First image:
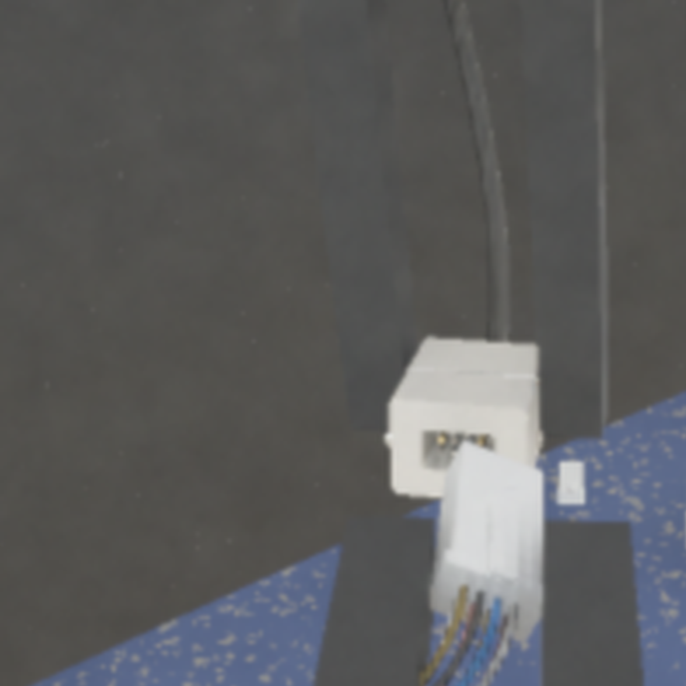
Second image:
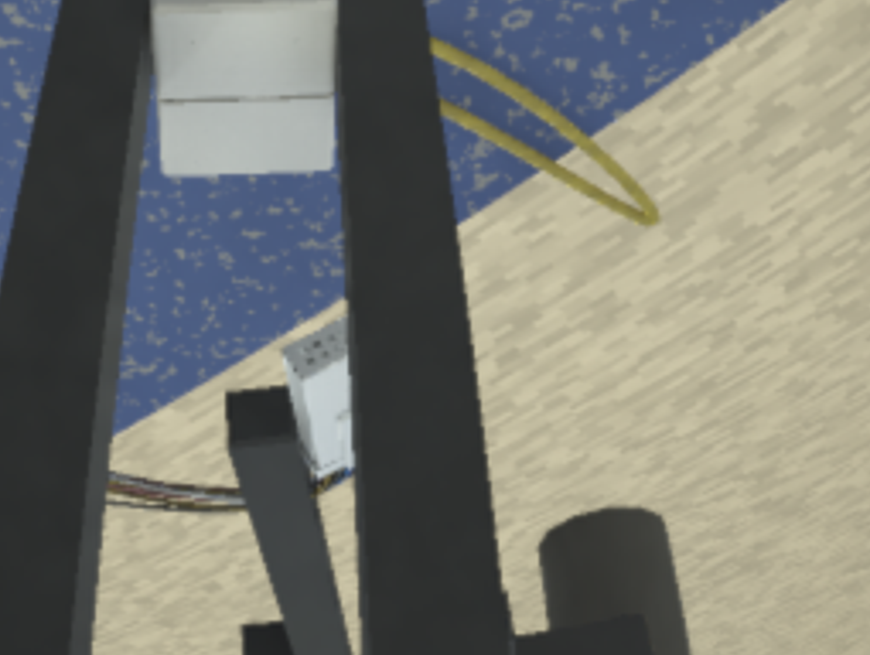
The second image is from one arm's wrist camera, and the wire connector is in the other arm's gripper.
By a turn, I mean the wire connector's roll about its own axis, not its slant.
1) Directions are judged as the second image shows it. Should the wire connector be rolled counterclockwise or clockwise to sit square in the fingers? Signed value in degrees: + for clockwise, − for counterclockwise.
+23.9
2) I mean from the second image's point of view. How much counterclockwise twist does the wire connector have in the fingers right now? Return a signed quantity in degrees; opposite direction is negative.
+23.9
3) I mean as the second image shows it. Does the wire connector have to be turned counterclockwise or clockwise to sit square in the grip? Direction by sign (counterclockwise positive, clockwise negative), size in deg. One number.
-23.9
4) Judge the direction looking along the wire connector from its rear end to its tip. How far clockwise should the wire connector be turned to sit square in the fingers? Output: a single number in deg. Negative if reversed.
-23.9
